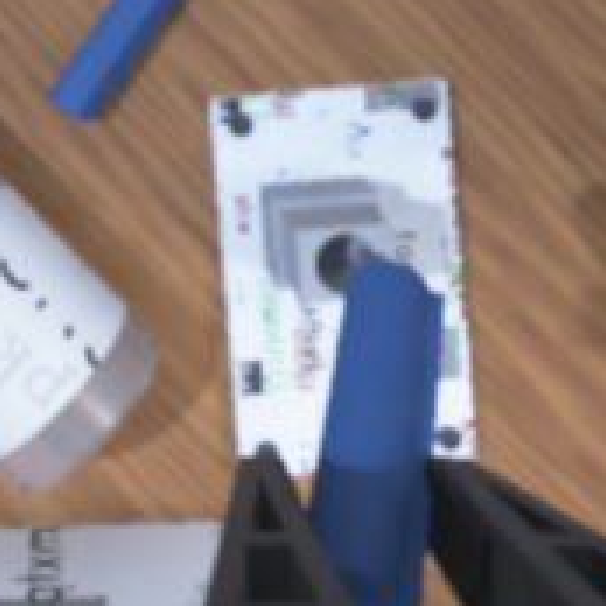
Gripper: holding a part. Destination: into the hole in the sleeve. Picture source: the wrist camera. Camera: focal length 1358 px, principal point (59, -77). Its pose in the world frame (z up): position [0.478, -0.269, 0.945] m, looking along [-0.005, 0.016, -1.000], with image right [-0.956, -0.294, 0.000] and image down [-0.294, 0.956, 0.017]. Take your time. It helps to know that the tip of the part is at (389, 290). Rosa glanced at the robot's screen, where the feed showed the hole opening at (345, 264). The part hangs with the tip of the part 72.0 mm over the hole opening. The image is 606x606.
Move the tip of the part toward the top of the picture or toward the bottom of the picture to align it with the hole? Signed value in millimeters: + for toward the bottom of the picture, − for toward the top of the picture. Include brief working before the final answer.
Leading end at (389, 290), hole at (345, 264)
Gap along the axis ≈ 72.0 mm
Pushed straight in, it lands at (295, 179)
Its miss has a component of 84.8 px toward the top of the picture
Scale that way ≈ 5.34 px/mm
Offset = 84.8 / 5.34 = 15.9 mm
Answer: 15.9

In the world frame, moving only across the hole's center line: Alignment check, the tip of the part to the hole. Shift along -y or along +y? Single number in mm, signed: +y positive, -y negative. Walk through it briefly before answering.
Move right ≈ 9.4 mm, along [-0.96, -0.29, 0.00]
Move toward the bottom of the picture ≈ 15.9 mm, along [-0.29, 0.96, 0.00]
y: 9.4 × -0.29 + 15.9 × 0.96 = 12.5 mm
Answer: 12.5

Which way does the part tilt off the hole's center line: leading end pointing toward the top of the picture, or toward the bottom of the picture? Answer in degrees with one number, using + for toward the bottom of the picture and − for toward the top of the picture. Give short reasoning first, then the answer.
Leading end at (389, 290)
30 mm back along its center line: (366, 462)
If it were straight, that would be at (454, 367)
The difference has a component of 109.2 px toward the bottom of the picture
At about 8.79 px/mm, that's 109.2 / 8.79 = 12.4 mm
Its back end leans asin(12.4 / 30) = 24° that way, so its leading end points toward the top of the picture
Answer: -24

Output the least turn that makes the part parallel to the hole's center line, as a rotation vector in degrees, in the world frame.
[29, -10, 0]

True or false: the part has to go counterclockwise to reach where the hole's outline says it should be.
True.

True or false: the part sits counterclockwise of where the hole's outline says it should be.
False.

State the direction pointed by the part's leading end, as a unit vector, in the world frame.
[-0.16, -0.48, -0.86]

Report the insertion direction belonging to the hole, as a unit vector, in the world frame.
[0.00, 0.00, -1.00]

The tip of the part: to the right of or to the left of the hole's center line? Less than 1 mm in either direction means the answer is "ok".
Left

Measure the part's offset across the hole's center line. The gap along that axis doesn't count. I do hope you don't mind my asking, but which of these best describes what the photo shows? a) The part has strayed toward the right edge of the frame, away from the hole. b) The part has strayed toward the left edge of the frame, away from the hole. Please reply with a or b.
b

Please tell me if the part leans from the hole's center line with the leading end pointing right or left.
Right

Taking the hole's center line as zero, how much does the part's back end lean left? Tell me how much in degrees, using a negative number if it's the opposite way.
17

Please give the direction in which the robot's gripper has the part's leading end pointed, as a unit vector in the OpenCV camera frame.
[0.29, -0.43, 0.85]
